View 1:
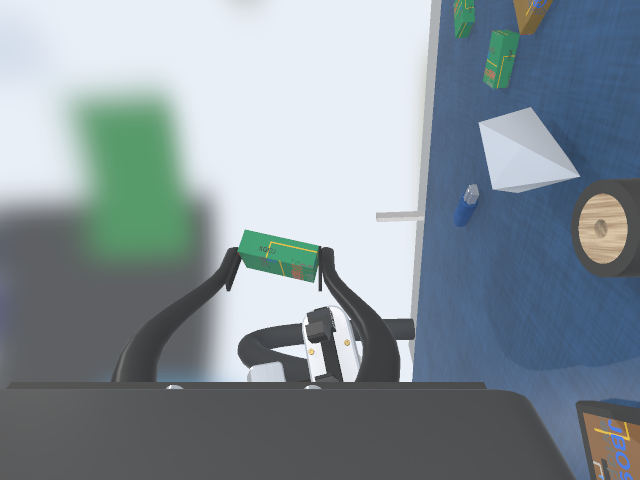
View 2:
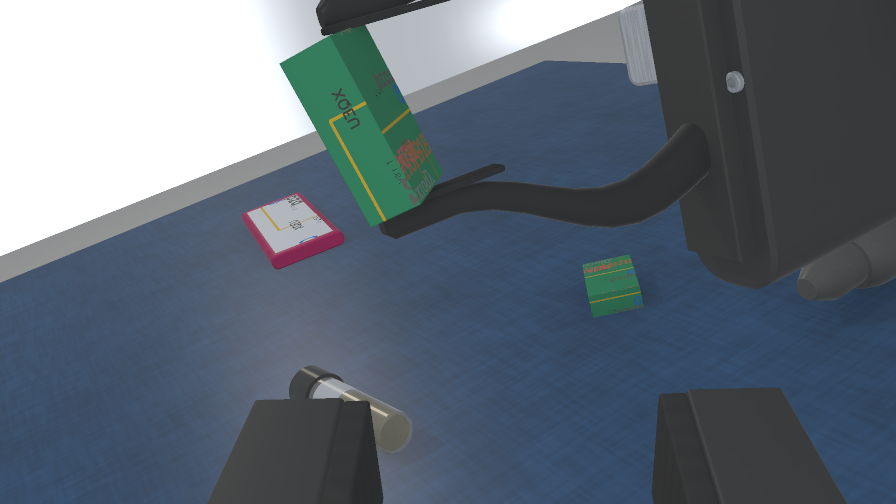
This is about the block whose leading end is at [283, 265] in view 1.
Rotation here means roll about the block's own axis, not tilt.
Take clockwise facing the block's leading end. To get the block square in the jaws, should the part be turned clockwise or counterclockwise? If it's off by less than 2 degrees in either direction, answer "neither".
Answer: Clockwise
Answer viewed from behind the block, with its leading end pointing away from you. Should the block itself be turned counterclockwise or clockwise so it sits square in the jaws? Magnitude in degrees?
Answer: Counterclockwise, 13 degrees
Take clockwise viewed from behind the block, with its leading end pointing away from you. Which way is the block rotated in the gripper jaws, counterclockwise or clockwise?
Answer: Clockwise
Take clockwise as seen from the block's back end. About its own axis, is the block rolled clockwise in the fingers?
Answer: Yes
